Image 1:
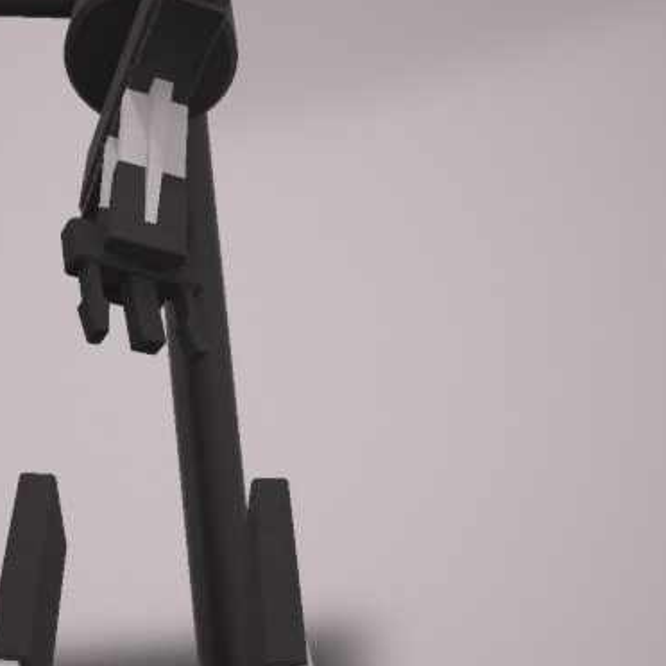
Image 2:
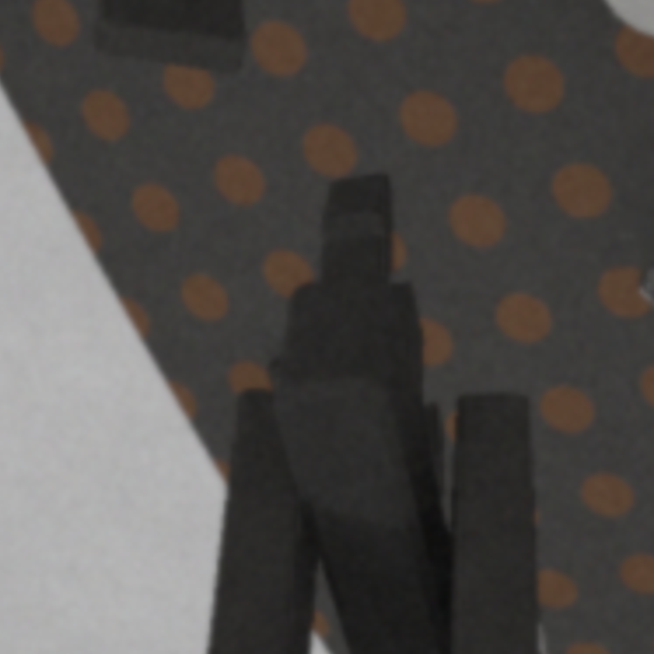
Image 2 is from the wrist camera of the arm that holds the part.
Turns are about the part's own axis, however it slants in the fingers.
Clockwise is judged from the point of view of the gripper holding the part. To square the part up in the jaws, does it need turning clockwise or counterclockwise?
clockwise
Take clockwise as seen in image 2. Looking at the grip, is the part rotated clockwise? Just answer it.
no
